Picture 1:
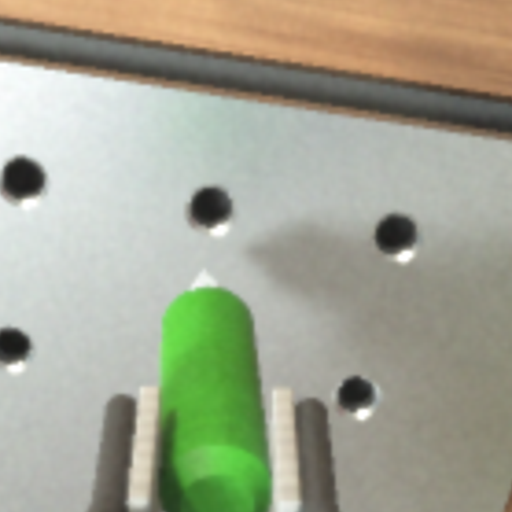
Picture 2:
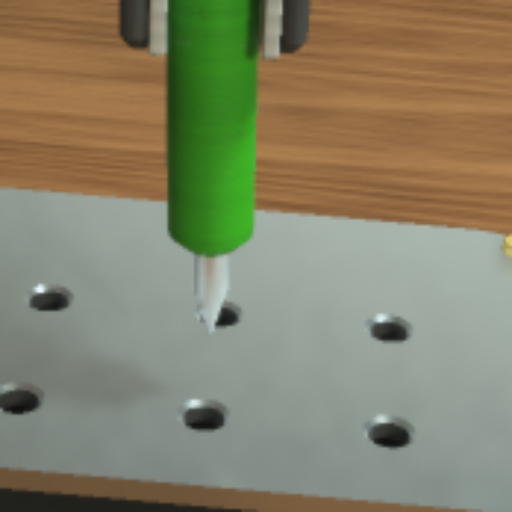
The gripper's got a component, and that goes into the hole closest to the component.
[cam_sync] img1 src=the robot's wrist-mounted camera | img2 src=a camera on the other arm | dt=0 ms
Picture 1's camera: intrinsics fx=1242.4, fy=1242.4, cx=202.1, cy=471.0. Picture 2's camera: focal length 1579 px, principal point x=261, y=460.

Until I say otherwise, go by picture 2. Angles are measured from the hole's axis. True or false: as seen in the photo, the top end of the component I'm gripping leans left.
True
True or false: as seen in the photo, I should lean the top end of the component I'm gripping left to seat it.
False
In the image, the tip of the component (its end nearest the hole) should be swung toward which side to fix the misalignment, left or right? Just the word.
left
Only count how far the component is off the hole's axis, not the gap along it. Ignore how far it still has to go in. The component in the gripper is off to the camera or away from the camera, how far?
Away from the camera, 4.5 mm.
